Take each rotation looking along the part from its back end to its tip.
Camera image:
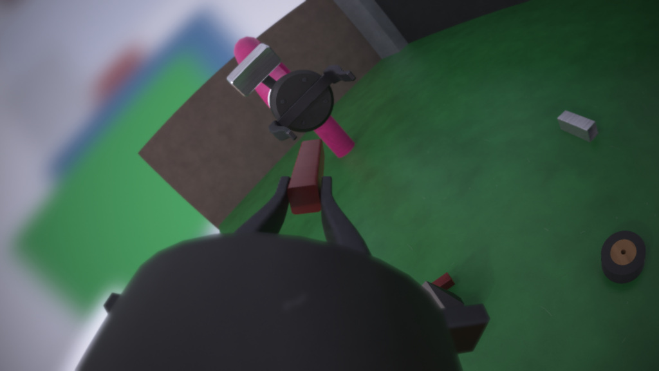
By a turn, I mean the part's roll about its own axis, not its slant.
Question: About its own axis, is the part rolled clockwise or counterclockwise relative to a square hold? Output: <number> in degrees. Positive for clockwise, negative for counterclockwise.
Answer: -8
